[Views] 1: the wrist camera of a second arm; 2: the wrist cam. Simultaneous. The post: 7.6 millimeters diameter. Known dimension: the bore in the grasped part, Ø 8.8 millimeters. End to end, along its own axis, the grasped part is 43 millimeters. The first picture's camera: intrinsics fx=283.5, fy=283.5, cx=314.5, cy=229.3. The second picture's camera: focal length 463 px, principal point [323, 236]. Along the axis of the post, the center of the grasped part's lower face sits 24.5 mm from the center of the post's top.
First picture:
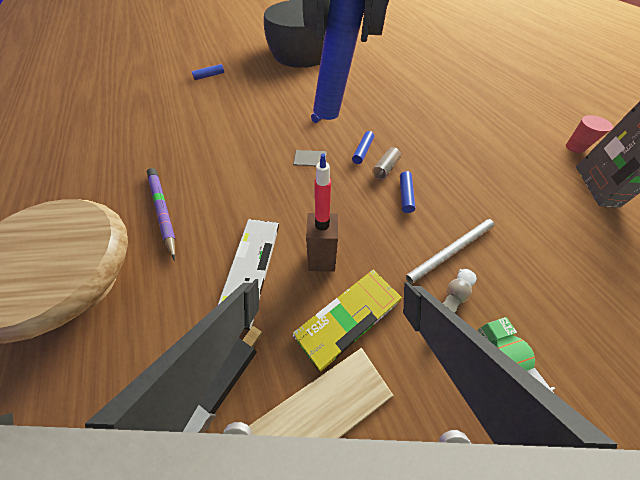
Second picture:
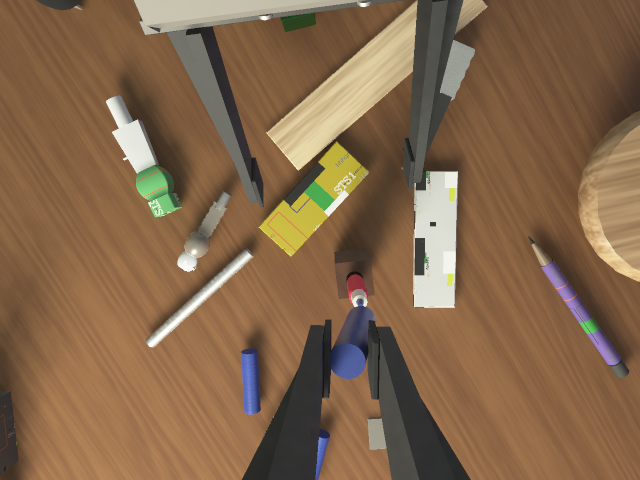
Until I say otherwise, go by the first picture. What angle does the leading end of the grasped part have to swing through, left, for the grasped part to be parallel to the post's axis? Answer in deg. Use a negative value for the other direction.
-9
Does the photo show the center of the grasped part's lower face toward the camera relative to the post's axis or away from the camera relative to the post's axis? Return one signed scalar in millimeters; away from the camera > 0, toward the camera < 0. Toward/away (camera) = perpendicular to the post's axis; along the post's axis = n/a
-1.1
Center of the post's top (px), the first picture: [322, 154]
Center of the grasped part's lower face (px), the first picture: [326, 112]
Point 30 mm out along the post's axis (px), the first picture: [323, 98]
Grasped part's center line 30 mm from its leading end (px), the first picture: [341, 35]
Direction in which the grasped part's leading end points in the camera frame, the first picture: [-0.15, 0.56, 0.81]
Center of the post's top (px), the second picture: [360, 306]
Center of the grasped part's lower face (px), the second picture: [361, 319]
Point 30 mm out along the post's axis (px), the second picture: [365, 326]
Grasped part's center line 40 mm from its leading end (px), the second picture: [348, 357]
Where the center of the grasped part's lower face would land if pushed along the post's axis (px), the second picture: [358, 304]
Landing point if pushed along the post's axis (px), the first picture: [325, 156]
